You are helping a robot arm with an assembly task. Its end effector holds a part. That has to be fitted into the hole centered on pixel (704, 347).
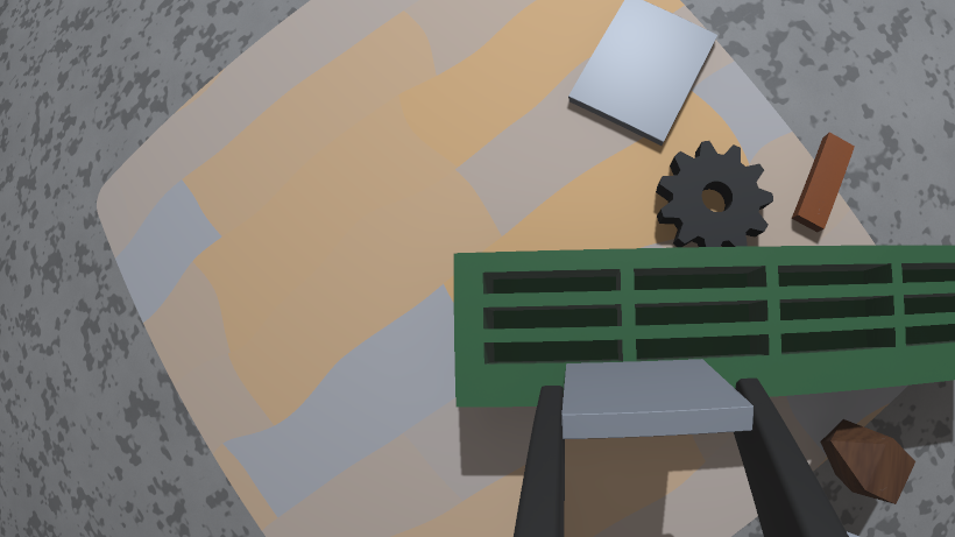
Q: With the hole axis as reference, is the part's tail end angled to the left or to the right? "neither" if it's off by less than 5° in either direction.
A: neither
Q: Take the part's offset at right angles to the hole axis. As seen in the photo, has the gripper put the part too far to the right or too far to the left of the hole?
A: It has put it too far to the left.
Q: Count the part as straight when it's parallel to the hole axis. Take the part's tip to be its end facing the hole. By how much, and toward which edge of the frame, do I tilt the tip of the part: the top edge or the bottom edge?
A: 9.0° toward the bottom edge
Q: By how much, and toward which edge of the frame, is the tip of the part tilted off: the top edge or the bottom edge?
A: 9.0° toward the top edge
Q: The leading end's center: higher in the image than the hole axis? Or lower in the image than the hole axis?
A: lower
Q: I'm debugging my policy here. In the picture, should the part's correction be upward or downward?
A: Upward
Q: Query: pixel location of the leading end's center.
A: [635, 370]
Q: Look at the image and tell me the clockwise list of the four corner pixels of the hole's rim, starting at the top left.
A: [635, 339], [768, 334], [769, 355], [636, 361]
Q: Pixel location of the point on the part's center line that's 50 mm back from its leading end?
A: [653, 409]
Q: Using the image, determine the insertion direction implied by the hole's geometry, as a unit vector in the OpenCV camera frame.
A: [0.00, 0.10, 1.00]
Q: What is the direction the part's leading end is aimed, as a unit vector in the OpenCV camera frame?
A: [0.00, -0.06, 1.00]
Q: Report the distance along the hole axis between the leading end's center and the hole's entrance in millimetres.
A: Hard to tell from nearly end-on: roughly 0 to 21 mm. A look from the side would settle it.
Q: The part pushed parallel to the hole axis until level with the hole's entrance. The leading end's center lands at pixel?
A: [634, 370]
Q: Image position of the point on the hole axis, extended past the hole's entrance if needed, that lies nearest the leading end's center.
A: [705, 347]
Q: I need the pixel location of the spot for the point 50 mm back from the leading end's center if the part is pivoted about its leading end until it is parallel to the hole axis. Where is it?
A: [652, 380]
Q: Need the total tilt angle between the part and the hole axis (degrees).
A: 9.0°
